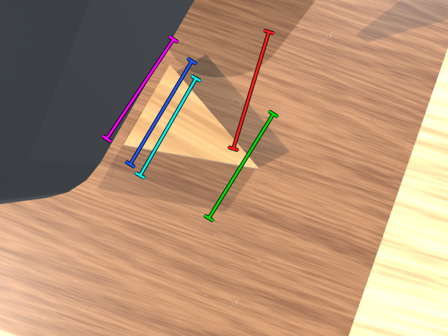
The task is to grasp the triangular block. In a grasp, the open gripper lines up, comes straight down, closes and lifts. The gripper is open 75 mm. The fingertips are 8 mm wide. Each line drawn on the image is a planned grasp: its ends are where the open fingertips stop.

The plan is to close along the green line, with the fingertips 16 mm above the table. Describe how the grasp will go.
It's held firmly, and lifts cleanly.
